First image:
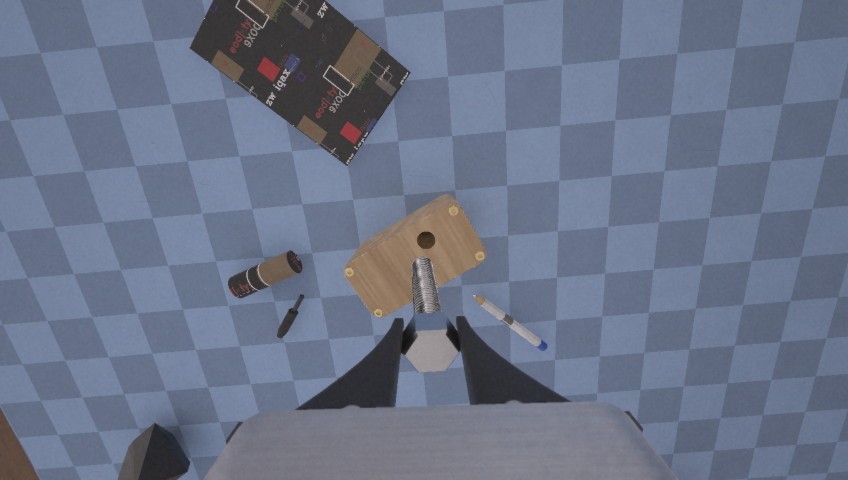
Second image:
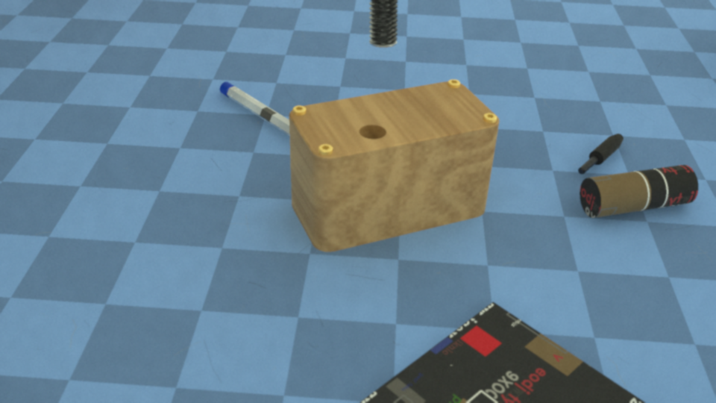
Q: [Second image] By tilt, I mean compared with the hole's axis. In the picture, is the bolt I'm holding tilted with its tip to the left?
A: No
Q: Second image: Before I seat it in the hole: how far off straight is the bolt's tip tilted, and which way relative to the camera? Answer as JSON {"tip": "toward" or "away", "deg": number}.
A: {"tip": "toward", "deg": 8}
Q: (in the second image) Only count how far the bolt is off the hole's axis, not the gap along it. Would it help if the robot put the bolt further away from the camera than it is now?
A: No
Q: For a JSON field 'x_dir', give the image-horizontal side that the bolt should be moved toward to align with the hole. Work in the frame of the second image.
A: left
